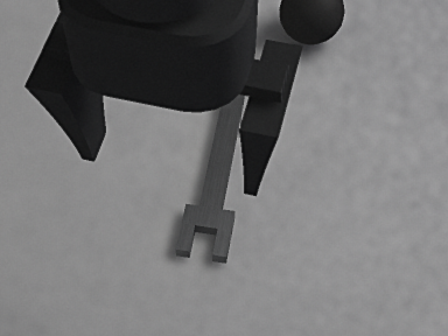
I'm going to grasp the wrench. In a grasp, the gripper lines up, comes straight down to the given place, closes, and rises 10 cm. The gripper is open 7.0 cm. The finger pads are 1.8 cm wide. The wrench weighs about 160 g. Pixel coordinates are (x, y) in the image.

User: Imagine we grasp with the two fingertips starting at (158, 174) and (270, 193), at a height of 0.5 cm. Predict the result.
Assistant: It's held firmly, and lifts cleanly.
